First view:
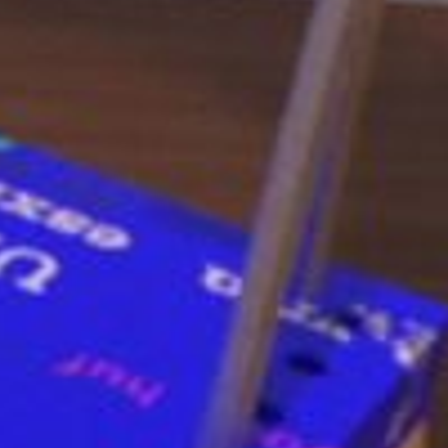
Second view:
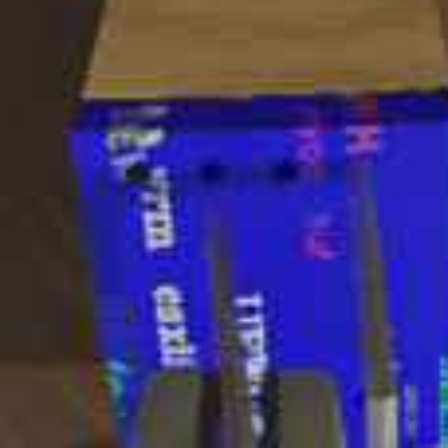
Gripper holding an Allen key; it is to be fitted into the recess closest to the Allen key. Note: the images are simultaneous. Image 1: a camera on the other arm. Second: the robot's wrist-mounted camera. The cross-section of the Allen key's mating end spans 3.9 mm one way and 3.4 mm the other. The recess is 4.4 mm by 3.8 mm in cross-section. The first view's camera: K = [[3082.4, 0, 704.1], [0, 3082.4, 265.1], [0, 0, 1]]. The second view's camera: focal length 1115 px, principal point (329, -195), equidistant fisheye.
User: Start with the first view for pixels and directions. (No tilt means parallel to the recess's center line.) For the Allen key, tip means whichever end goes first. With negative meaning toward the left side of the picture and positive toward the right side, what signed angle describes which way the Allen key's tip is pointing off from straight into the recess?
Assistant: +2°
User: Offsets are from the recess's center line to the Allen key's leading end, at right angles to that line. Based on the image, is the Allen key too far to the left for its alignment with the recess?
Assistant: Yes
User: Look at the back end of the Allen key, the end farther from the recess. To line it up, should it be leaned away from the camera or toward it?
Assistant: Away
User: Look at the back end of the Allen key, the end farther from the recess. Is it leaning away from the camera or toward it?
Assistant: Toward it
